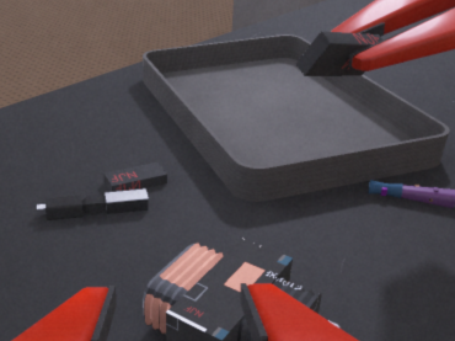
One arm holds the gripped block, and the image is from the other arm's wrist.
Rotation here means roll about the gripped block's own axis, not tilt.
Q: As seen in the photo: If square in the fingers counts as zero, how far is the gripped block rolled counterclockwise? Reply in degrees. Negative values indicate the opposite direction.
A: -29
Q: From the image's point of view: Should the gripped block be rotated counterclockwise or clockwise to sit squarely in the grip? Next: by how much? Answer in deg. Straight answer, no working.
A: Counterclockwise, 29°
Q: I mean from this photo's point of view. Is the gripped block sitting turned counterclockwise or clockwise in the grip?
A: Clockwise
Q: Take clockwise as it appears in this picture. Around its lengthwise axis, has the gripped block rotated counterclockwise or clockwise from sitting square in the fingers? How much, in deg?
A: Clockwise, 29°
